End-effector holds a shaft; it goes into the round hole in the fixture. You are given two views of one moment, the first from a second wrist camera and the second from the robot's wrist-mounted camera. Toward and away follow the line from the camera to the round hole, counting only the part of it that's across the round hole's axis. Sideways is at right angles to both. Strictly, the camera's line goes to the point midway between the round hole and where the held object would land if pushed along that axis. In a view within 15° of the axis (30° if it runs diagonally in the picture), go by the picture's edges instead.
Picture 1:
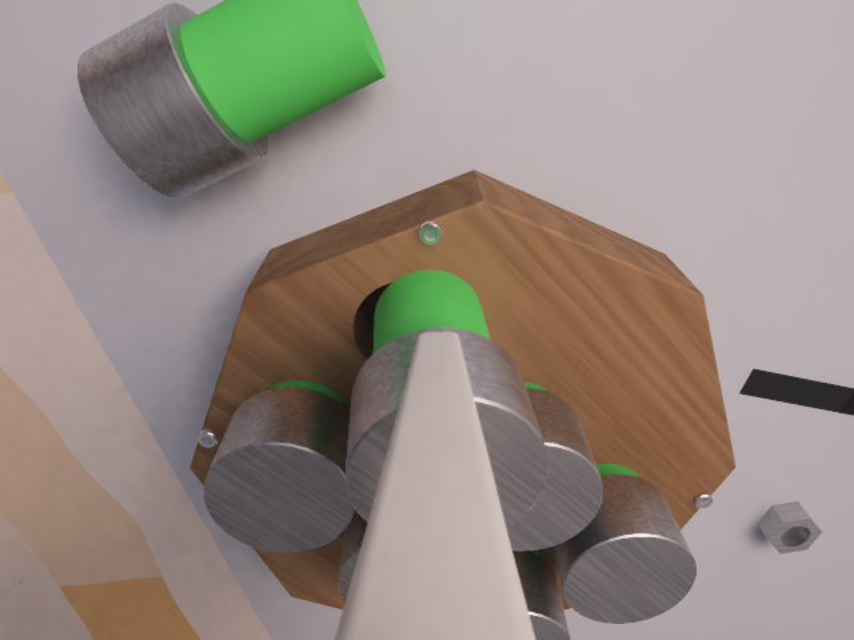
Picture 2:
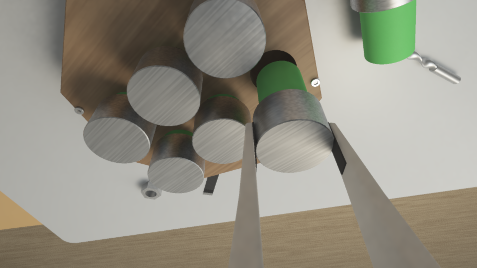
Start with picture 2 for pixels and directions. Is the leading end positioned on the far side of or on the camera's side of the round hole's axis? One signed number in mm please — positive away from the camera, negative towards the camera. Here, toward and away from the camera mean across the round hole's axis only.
+7
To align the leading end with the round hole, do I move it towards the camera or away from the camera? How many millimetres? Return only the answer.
7 mm towards
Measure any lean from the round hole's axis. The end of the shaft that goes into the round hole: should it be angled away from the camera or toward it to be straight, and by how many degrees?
Away from the camera, 2°
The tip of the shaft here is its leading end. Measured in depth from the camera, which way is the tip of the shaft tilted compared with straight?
Toward the camera
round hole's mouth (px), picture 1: (407, 330)
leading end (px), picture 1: (428, 318)
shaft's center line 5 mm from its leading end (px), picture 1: (429, 327)
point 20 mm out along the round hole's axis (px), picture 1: (406, 367)
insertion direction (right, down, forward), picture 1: [-0.03, -0.49, 0.87]
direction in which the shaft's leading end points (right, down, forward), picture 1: [-0.08, -0.51, 0.86]
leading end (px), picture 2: (278, 81)
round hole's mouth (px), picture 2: (273, 72)
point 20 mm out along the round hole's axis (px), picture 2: (278, 88)
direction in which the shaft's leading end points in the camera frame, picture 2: [-0.01, -0.69, 0.72]
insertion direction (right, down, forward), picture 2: [-0.04, -0.65, 0.76]
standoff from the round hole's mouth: 1 mm
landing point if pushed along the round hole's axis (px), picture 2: (278, 80)
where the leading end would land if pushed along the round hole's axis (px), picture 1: (428, 317)
